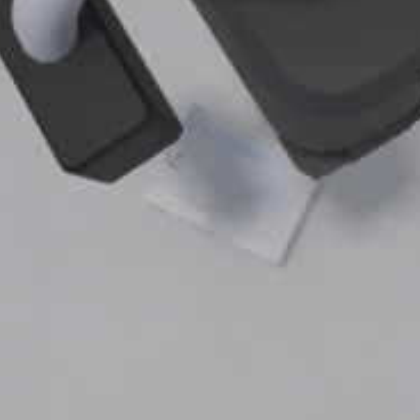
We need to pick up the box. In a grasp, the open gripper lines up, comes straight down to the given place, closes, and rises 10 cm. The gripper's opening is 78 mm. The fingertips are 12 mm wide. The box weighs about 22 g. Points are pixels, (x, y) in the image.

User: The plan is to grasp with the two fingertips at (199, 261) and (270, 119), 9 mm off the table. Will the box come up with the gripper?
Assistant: Yes
